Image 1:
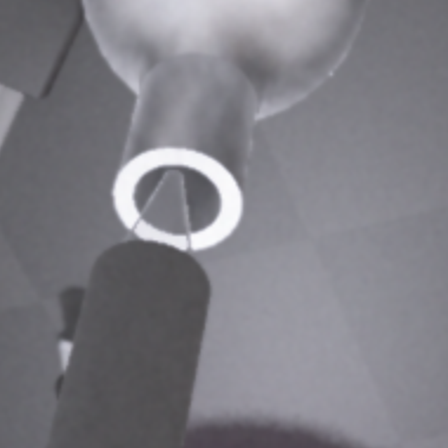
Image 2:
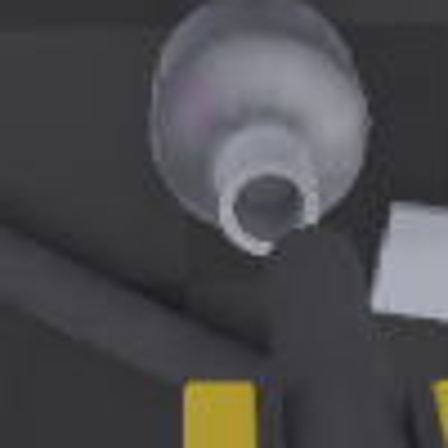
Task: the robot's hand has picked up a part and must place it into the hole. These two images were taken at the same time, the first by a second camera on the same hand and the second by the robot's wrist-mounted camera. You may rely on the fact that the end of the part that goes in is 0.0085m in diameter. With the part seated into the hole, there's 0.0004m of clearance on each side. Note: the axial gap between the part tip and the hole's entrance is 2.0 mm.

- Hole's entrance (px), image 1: (177, 200)
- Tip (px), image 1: (174, 176)
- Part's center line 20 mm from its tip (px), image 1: (144, 313)
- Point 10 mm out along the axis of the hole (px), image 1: (163, 265)
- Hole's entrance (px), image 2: (269, 208)
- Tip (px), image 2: (303, 225)
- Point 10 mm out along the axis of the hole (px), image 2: (272, 233)
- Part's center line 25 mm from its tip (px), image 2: (316, 296)
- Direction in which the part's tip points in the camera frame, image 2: [0.04, -0.14, 0.99]
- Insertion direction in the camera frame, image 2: [0.04, -0.14, 0.99]
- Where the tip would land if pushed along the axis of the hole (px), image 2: (302, 220)
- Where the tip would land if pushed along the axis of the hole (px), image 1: (176, 163)

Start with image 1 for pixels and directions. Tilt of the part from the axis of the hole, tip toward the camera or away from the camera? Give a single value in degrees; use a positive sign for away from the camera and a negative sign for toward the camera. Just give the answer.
0

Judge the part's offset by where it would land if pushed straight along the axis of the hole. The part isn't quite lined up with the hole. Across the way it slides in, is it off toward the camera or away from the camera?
toward

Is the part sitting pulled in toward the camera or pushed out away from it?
Pulled in toward the camera, 4.5 mm.
